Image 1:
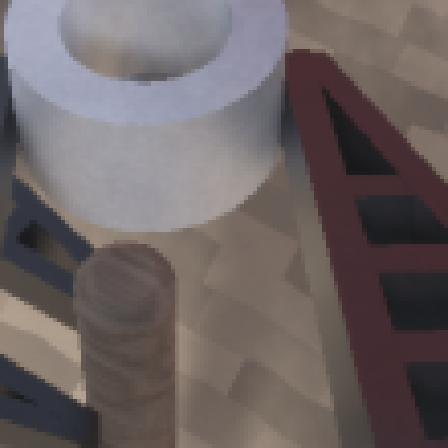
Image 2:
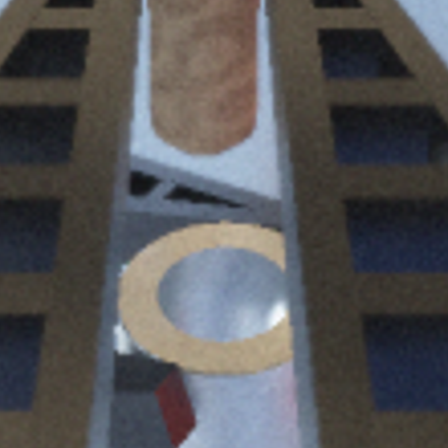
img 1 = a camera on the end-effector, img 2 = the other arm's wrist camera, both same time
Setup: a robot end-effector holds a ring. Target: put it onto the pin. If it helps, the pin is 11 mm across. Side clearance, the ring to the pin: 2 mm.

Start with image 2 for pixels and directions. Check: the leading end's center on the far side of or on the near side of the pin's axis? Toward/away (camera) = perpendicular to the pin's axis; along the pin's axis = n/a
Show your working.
Image 2: leading end at (224, 291), pin at (203, 135)
Image 1: leading end at (150, 129), pin at (125, 274)
Let g be the gap along the axis, d the offset away from image 2's camera, and s the offset to the right in image 2
s ≈ 2.3 mm
In image 2 it looks 16.9 mm out along the axis: 0.81 g - 0.59 d + 0.01 s = 16.9
In image 1 it looks 3.1 mm across the axis (right is positive): 0.83 d + 0.56 s = 3.1
Solving: g = 22.4 mm, d = 2.2 mm
Answer: far side
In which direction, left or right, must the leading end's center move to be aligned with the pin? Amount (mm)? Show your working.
Leading end at (224, 291), pin at (203, 135)
Gap along the axis ≈ 22.5 mm
Pushed straight on, it lands at (225, 123)
Its miss has a component of 22.0 px right
Scale that way ≈ 9.62 px/mm
Offset = 22.0 / 9.62 = 2.3 mm
Answer: left, 2.3 mm
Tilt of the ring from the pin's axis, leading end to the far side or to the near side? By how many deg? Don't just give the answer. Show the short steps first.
Leading end at (224, 291)
10 mm back along its center line: (225, 361)
If it were straight, that would be at (223, 359)
The difference has a component of 2.0 px to the near side
At about 6.75 px/mm, that's 2.0 / 6.75 = 0.3 mm
Its tail end leans asin(0.3 / 10) = 2° that way, so its leading end points to the far side
Answer: far side, 2 deg
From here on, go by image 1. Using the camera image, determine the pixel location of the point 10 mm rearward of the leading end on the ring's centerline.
(147, 53)
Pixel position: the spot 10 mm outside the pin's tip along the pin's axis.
(122, 217)
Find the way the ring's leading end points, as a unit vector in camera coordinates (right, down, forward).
[0.02, 0.75, 0.67]
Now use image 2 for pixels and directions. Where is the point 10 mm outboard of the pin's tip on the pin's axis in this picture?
(203, 214)
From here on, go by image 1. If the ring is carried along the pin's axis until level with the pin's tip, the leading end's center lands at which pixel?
(153, 267)
